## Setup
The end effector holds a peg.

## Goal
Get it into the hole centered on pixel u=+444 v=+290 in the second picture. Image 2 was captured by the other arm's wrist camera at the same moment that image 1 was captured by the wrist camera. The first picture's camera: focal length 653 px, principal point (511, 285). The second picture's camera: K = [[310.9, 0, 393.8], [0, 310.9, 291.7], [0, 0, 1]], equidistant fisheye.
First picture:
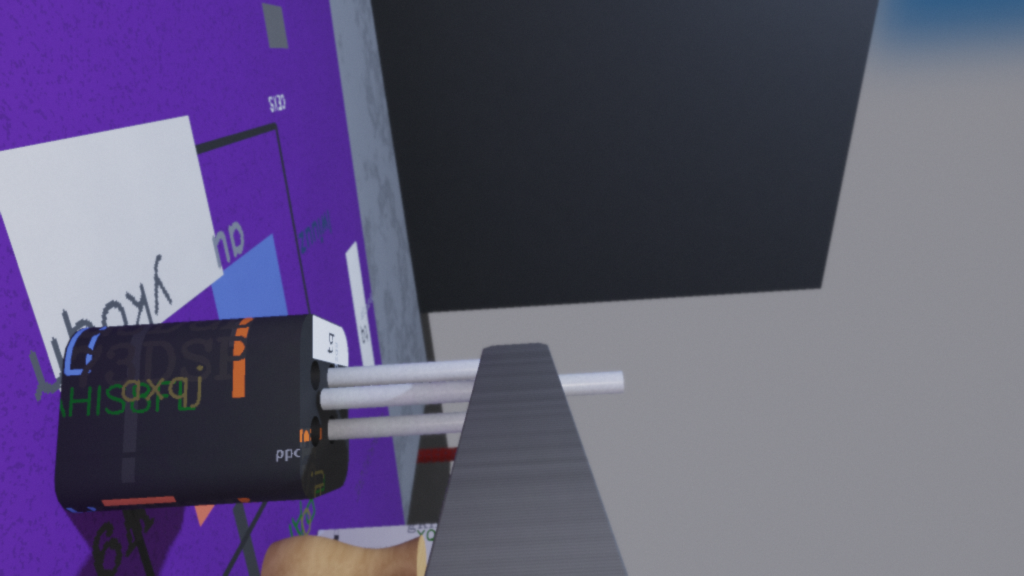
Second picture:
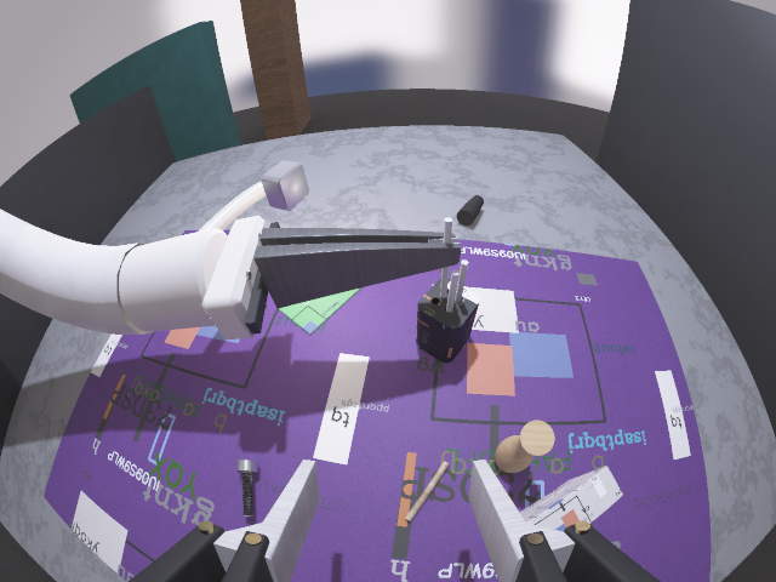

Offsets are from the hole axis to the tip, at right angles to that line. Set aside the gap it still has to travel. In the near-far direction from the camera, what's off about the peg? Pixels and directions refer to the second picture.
It's too near the camera.
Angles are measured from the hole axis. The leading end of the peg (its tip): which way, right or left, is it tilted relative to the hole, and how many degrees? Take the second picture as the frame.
Right, 2°
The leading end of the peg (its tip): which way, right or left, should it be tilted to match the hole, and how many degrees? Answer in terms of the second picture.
Left, 2°
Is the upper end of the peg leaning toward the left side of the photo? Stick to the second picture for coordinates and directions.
Yes
